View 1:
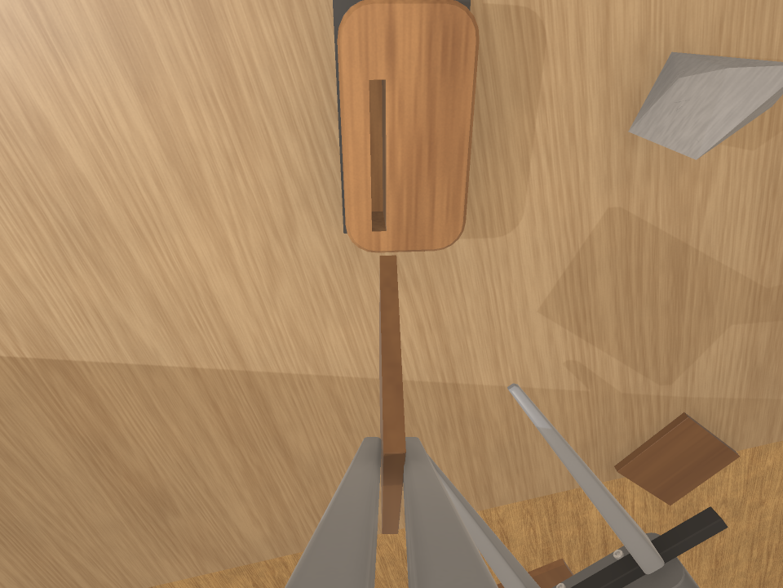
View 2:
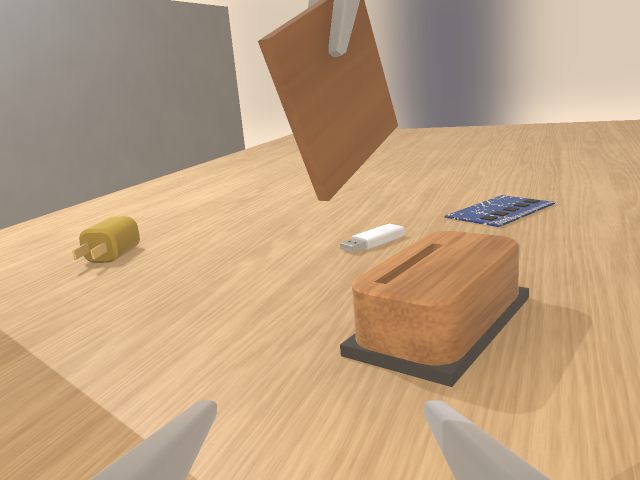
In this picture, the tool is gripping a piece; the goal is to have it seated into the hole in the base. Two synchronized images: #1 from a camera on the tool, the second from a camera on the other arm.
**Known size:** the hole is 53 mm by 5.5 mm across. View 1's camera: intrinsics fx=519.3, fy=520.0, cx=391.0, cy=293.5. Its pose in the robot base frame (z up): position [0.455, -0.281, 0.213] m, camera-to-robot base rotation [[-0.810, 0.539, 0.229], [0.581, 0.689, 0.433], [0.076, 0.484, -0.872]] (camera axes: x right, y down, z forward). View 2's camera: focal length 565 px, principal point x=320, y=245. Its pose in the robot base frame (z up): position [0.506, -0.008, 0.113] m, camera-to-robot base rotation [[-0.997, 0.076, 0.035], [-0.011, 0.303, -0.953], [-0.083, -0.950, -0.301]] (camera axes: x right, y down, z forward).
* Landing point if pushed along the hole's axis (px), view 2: x=369, y=289
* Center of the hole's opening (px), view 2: x=411, y=261
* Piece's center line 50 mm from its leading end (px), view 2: x=316, y=20
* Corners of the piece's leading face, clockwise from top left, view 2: x=388, y=126, x=398, y=126, x=329, y=201, x=318, y=201
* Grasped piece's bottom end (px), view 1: x=386, y=316
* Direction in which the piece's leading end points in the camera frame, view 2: [0.32, 0.79, 0.52]
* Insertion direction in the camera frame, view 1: [-0.08, -0.48, 0.87]
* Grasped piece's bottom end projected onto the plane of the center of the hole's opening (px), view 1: x=378, y=248
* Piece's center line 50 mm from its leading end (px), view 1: x=391, y=482

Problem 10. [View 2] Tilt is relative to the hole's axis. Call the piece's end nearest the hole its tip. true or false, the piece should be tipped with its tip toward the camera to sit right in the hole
true

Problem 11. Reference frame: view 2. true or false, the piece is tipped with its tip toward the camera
false

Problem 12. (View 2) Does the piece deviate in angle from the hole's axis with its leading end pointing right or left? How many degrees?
Right, 12°

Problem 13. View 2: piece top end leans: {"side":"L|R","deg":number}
{"side":"L","deg":12}
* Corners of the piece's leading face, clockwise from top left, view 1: x=379, y=254, x=396, y=254, x=392, y=364, x=379, y=364

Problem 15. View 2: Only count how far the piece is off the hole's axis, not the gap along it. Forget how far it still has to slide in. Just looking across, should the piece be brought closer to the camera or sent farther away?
farther away
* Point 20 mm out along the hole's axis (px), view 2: x=409, y=216
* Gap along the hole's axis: 49.5 mm
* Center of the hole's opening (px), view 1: x=378, y=160

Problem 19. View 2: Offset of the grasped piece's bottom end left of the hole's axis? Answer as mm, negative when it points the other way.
17.5

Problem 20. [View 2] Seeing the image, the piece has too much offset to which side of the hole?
The left
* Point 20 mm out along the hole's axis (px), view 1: x=381, y=177
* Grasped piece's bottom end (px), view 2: x=361, y=160
